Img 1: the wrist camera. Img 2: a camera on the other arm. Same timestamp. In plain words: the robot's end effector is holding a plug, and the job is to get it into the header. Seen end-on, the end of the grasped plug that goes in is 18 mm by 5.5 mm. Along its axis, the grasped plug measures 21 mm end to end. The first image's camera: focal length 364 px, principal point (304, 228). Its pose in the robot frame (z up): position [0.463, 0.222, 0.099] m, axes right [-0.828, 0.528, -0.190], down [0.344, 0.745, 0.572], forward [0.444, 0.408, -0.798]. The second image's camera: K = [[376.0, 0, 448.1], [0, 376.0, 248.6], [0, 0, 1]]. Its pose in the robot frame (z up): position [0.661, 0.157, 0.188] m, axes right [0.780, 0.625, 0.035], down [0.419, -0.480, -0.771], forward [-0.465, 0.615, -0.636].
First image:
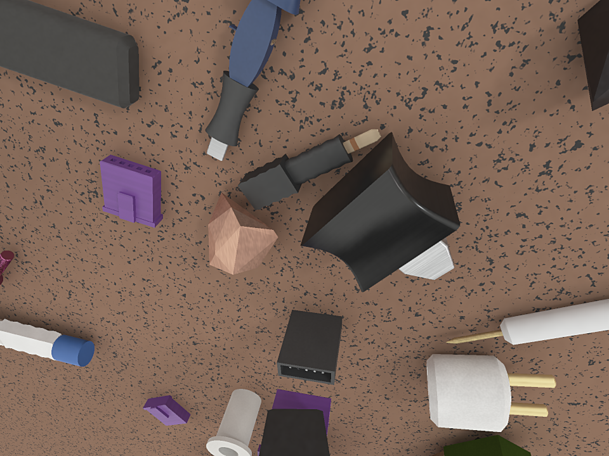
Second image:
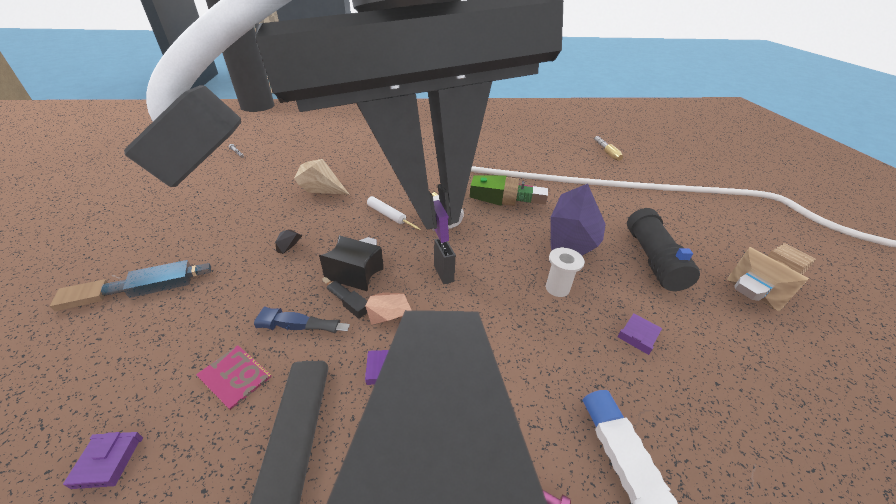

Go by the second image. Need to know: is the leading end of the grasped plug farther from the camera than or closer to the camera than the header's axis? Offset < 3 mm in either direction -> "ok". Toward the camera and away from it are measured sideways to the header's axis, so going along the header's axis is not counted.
ok
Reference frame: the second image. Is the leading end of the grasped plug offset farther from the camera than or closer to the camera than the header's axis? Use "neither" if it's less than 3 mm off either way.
neither
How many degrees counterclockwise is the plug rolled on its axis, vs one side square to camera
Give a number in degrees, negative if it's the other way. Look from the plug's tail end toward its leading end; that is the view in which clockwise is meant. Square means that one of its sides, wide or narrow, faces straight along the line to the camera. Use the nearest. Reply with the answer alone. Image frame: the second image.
14
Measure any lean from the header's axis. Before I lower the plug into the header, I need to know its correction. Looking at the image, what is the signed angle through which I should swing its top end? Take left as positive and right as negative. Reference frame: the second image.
-5°
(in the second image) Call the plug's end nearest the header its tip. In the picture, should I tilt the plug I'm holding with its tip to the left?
Yes
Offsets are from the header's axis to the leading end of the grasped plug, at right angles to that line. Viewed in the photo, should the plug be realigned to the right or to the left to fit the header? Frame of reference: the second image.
Right
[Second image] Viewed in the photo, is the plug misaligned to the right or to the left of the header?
Left
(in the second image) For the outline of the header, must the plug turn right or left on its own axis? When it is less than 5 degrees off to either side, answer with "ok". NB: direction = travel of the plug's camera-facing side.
ok
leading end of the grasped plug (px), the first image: (303, 398)
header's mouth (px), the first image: (305, 373)
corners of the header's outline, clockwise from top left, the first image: (280, 364), (331, 373), (330, 382), (281, 374)
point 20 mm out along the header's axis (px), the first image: (293, 430)
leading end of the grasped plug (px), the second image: (441, 234)
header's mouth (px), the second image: (444, 246)
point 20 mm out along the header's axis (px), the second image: (445, 223)
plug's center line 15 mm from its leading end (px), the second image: (439, 215)
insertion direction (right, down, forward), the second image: [-0.03, 0.77, 0.64]
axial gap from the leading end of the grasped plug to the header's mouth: 10 mm
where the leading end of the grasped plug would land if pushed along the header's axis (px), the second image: (440, 246)
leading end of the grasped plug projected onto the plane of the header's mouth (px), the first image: (309, 370)
